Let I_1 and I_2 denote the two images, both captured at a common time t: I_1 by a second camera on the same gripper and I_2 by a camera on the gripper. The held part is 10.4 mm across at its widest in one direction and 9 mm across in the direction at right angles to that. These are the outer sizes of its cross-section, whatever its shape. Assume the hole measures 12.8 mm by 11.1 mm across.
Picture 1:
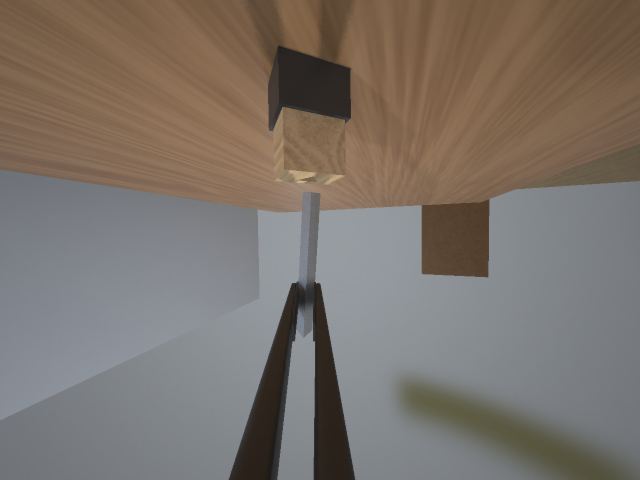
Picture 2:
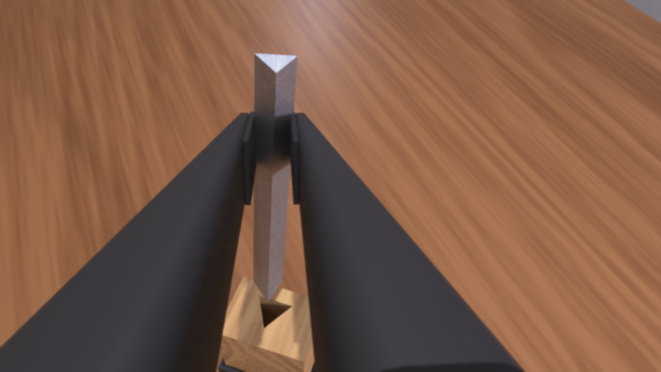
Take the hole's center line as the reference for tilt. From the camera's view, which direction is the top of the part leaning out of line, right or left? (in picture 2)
Right

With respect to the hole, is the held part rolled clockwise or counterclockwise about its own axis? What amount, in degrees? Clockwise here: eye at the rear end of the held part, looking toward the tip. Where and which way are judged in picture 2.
counterclockwise, 21.6 degrees

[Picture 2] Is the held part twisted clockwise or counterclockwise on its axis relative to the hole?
counterclockwise

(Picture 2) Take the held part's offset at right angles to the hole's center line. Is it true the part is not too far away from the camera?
No

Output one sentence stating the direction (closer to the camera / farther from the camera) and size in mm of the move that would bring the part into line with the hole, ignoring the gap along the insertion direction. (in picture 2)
Move it 5.5 mm closer to the camera.

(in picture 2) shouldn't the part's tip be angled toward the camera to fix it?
no
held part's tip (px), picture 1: (311, 192)
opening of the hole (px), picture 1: (309, 179)
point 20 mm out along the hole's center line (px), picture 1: (309, 216)
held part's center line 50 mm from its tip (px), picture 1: (307, 276)
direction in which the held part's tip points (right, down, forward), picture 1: [0.06, -0.98, -0.17]
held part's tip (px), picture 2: (267, 287)
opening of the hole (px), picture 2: (271, 309)
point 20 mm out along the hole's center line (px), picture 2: (268, 281)
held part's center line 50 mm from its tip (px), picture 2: (271, 180)
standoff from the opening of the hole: 6.0 mm
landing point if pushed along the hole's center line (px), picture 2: (268, 296)
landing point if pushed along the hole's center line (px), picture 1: (311, 181)
